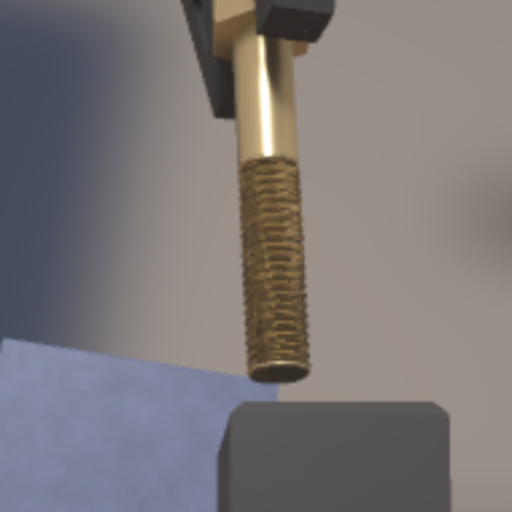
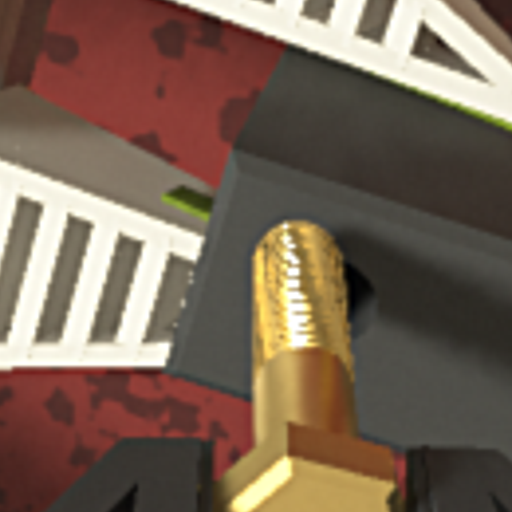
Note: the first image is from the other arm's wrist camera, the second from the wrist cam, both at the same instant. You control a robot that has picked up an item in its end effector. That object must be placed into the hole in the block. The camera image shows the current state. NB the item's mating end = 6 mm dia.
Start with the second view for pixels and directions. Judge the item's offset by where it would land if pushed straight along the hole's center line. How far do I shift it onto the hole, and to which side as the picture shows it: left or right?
3.2 mm to the right

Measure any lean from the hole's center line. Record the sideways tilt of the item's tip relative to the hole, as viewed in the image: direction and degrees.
Left, 8°

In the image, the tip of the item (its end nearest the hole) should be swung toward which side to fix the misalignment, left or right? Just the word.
right

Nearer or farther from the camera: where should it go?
farther
